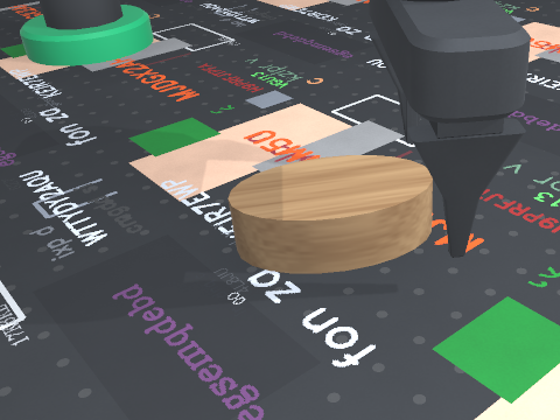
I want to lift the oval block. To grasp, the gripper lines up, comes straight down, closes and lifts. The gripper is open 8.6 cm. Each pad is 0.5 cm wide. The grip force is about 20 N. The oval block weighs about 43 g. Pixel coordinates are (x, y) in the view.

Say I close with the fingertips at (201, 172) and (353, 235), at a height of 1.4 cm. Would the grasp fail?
Yes.
